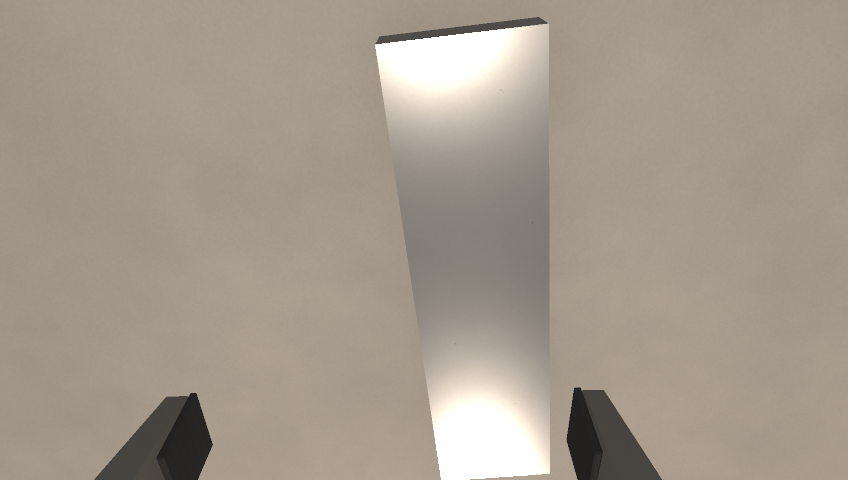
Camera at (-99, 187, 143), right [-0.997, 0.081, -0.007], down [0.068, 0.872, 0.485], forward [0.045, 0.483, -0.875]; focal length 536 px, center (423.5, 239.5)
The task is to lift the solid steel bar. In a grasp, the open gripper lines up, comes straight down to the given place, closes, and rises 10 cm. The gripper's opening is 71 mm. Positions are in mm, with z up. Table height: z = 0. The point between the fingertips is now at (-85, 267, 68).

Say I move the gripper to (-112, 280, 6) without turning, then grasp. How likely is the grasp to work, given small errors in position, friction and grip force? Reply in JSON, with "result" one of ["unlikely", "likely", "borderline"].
{"result": "likely"}

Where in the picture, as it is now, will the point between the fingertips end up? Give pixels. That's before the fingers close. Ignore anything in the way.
(492, 285)

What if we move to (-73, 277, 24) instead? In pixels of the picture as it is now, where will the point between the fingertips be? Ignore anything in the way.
(360, 319)

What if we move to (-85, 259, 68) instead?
(381, 385)

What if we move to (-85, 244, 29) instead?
(386, 220)

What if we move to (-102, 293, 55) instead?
(475, 448)

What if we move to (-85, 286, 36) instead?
(403, 373)

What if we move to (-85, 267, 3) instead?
(401, 248)

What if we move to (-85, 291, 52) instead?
(402, 435)
